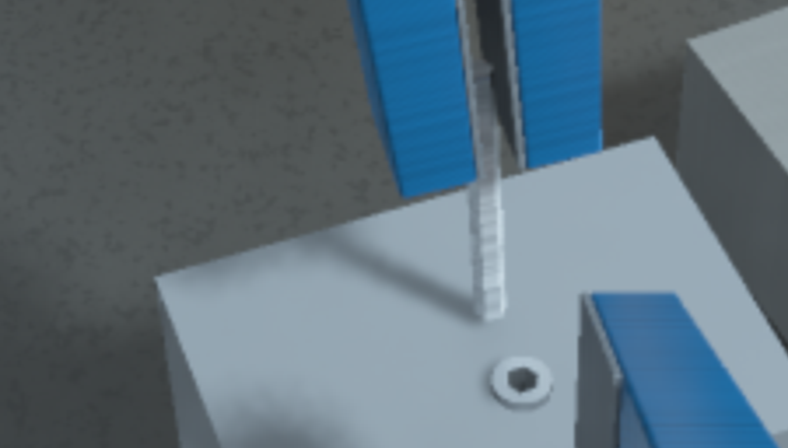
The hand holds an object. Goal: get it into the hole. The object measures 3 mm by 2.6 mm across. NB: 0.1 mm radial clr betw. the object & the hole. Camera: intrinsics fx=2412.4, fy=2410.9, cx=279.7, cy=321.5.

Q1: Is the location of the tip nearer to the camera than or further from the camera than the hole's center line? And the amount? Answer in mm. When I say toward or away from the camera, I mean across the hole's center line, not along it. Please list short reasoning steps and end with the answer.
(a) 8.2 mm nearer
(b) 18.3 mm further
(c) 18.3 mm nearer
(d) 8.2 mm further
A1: Tip at (490, 310), hole at (522, 379)
Gap along the axis ≈ 0.2 mm
Pushed straight in, it lands at (490, 311)
Its miss has a component of 67.2 px further from the camera
Scale that way ≈ 8.24 px/mm
Offset = 67.2 / 8.24 = 8.2 mm
Final answer: d
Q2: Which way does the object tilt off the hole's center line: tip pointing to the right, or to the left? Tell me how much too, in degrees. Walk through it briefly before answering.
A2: Tip at (490, 310)
30 mm back along its center line: (478, 79)
If it were straight, that would be at (492, 81)
The difference has a component of 13.6 px to the left
At about 11.8 px/mm, that's 13.6 / 11.8 = 1.2 mm
Its upper end leans asin(1.2 / 30) = 2° that way, so its tip points to the right
Final answer: right, 2 degrees
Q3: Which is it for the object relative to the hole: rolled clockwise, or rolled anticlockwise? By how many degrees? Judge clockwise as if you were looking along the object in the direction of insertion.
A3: Hard to tell from this view: probably between 11 degrees clockwise and 21 degrees anticlockwise. A closer look or another angle would help.
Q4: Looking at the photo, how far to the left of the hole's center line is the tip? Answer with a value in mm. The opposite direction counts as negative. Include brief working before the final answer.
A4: Tip at (490, 310), hole at (522, 379)
Gap along the axis ≈ 0.2 mm
Pushed straight in, it lands at (490, 311)
Its miss has a component of 33.2 px to the left
Scale that way ≈ 10.75 px/mm
Offset = 33.2 / 10.75 = 3.1 mm
Final answer: 3.1
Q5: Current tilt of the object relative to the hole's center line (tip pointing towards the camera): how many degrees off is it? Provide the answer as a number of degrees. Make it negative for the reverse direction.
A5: 1
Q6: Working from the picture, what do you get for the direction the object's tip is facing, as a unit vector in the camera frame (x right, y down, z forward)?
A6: [0.10, 0.65, 0.75]
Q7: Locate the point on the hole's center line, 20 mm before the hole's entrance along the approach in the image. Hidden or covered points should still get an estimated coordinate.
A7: (526, 233)
